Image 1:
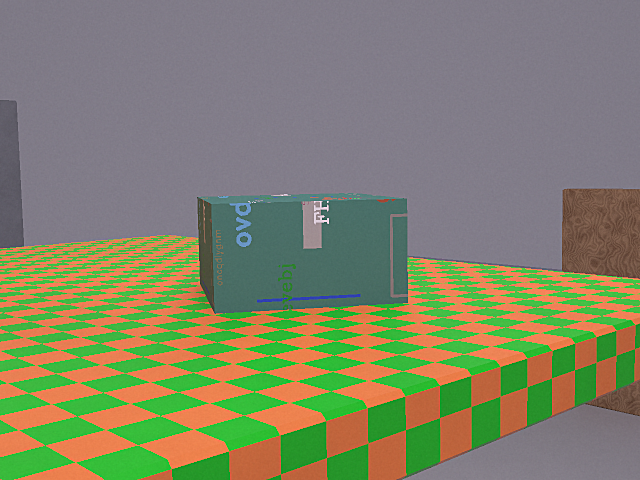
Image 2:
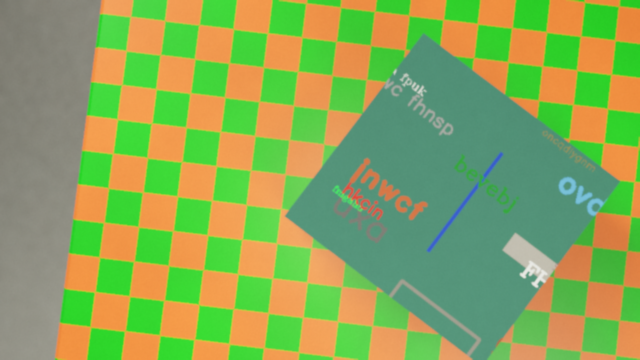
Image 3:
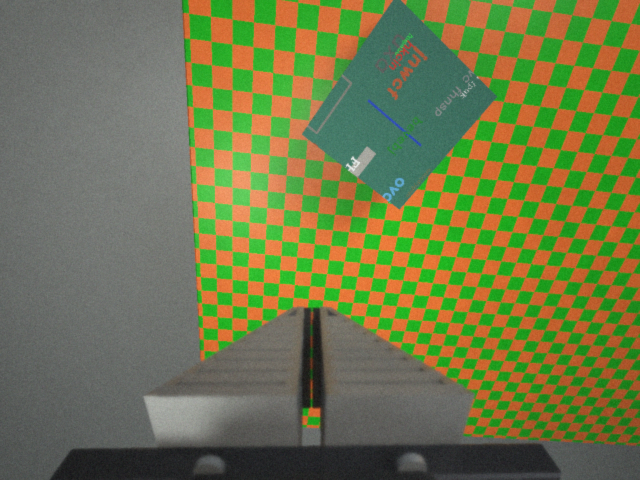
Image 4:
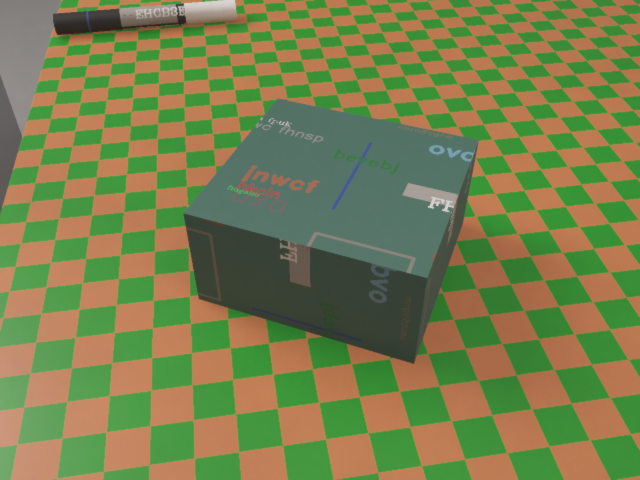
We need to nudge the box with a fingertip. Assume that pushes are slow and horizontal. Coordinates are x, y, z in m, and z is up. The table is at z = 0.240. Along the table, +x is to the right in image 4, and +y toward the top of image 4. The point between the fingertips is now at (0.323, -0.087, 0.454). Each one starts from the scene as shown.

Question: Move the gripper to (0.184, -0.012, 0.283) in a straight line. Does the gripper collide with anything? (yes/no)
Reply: yes

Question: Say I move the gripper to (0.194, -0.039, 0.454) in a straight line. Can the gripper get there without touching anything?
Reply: Yes

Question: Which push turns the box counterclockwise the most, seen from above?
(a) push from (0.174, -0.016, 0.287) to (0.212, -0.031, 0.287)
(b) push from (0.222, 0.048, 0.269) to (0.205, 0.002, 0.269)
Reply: (b)

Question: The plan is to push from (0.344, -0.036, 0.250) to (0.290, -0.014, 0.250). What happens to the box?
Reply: It slides, and turns counterclockwise by about 25° (seen from above).

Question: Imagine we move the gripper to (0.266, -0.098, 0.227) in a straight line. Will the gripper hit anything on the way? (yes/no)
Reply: yes

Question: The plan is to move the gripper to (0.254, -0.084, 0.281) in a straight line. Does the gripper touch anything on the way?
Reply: Yes
